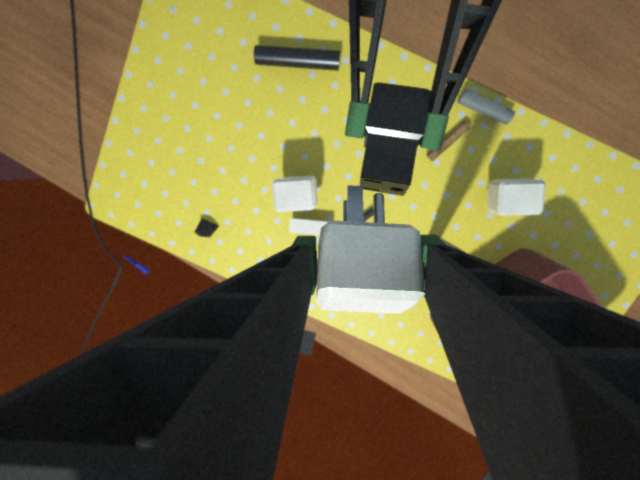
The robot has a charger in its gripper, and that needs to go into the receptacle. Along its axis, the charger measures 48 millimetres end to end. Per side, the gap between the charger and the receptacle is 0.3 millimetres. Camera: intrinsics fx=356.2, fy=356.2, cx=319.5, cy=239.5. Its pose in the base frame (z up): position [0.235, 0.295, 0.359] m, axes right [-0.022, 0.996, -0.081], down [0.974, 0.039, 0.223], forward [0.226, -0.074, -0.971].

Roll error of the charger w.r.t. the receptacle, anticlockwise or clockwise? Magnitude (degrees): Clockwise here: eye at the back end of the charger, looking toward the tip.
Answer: 7° clockwise

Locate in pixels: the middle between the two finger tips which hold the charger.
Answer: [365, 259]

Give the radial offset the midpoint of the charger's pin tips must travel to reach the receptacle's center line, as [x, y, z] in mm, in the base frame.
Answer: [2.6, 7.3, -4.1]

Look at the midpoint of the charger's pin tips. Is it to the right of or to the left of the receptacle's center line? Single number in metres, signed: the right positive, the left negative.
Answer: -0.0073

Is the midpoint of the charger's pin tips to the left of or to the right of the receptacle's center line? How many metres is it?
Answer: 0.0073 m left

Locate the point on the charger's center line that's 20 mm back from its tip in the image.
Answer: [365, 237]

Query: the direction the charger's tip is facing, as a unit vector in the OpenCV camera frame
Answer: [0.03, -0.93, 0.37]

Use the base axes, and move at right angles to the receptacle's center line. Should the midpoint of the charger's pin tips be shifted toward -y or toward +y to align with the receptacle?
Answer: +y

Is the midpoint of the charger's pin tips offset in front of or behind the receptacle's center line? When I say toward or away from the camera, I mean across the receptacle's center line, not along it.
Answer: in front

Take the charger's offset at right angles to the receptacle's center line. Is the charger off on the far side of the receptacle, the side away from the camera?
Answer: No

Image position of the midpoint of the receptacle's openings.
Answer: [383, 187]

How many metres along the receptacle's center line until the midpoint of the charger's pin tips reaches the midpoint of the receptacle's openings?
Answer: 0.0057 m

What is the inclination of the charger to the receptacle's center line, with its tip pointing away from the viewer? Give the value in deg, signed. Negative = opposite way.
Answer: 14

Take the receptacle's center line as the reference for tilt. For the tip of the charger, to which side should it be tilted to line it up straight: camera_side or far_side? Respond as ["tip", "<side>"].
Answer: ["tip", "camera_side"]

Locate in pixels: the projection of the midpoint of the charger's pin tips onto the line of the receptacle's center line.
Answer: [380, 199]

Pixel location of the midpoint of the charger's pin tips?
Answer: [364, 194]

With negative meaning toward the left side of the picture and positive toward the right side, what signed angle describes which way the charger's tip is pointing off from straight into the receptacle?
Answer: -10°

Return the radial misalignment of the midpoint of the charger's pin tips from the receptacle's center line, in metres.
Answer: 0.0088
